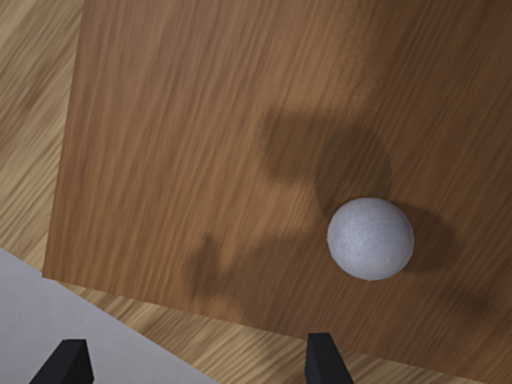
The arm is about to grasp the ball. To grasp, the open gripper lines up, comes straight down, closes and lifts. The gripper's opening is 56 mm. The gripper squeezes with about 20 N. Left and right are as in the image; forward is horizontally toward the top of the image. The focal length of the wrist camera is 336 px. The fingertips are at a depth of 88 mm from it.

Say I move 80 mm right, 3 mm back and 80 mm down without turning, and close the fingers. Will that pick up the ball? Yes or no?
No

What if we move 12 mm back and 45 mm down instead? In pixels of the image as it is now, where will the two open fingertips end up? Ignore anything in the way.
[142, 288] and [283, 286]

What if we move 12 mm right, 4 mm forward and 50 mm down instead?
[172, 245] and [312, 243]

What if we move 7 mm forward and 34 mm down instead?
[126, 263] and [288, 261]
